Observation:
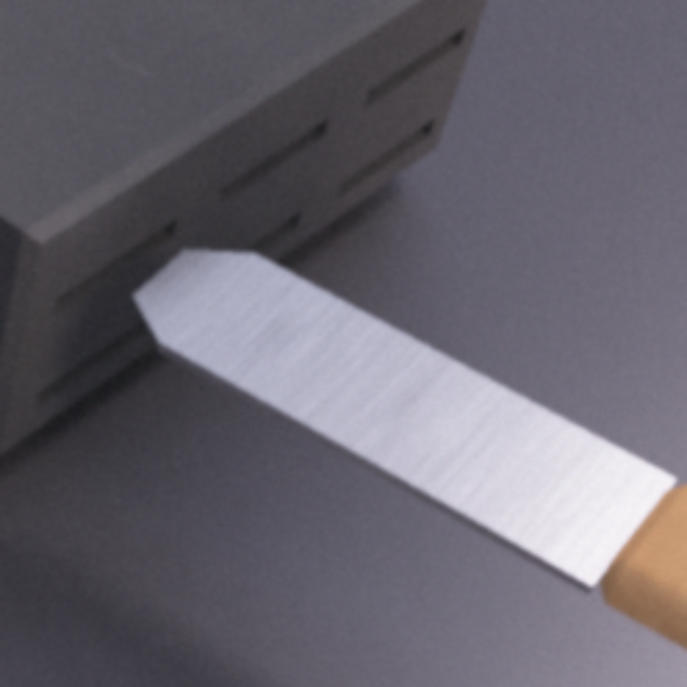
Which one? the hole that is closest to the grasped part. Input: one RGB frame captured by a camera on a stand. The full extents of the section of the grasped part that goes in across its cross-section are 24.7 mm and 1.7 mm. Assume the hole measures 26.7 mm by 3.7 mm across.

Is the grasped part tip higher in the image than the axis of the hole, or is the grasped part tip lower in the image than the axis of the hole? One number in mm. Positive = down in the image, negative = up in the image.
-2.3
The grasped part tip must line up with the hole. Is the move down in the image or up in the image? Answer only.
down
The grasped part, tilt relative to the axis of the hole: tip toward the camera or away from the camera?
toward
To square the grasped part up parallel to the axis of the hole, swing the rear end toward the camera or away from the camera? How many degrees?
4° toward
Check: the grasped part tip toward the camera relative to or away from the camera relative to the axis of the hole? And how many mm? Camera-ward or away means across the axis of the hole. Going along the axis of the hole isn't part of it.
2.4 mm toward
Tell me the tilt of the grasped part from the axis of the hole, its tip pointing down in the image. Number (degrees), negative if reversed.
5
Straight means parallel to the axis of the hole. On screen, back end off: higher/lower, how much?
Higher, 5°
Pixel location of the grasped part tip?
(158, 274)
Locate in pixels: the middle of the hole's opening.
(116, 267)
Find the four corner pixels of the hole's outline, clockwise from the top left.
(56, 298), (178, 217), (173, 237), (52, 318)
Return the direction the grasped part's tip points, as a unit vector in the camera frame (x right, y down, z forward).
[-0.77, -0.49, 0.40]
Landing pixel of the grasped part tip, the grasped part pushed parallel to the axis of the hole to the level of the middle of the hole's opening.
(120, 249)
